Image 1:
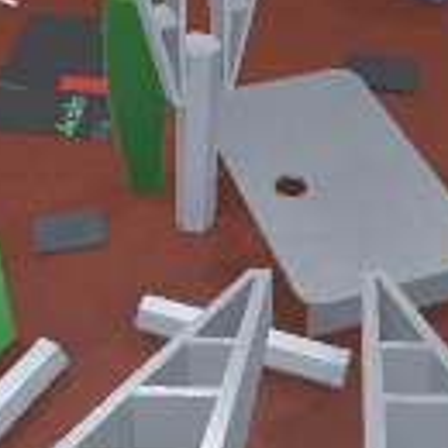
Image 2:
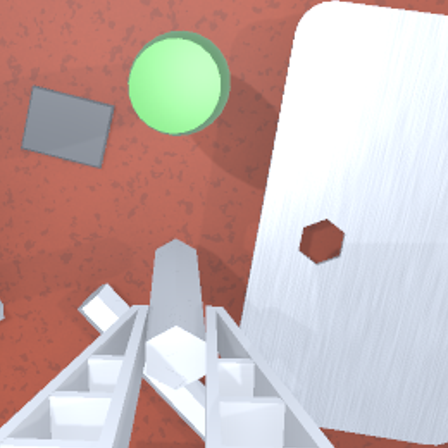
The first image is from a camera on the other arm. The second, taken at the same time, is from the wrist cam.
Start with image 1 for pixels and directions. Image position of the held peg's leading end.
(194, 219)
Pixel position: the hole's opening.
(290, 185)
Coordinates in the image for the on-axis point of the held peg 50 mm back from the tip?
(198, 91)
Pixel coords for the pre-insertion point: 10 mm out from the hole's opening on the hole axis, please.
(292, 163)
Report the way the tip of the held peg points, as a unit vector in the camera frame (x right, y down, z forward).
[-0.07, 0.73, 0.68]
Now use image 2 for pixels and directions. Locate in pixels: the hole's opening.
(321, 242)
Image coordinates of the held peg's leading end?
(175, 261)
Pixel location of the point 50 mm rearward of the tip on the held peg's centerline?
(175, 326)
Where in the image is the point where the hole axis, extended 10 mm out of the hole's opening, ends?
(328, 251)
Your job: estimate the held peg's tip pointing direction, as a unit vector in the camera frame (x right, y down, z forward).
[0.05, -0.29, 0.96]
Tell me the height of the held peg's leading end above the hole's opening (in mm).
4.3 mm
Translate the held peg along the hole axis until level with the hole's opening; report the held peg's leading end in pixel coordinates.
(176, 257)
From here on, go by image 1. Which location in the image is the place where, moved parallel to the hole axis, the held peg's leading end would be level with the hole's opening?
(194, 229)
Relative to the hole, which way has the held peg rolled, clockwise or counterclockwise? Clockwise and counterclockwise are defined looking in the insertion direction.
Counterclockwise
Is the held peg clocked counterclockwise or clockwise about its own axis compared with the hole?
Counterclockwise
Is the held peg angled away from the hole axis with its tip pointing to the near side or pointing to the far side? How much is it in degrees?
Near side, 1°
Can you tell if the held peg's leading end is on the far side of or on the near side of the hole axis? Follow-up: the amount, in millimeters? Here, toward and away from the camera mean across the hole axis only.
Near side, 23.2 mm
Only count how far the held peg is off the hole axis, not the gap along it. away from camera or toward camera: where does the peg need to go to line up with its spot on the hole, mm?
away from camera, 23.2 mm
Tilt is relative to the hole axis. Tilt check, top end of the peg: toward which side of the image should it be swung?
Left
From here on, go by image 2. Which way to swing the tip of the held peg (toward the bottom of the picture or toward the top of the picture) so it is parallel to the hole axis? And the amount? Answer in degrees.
0°
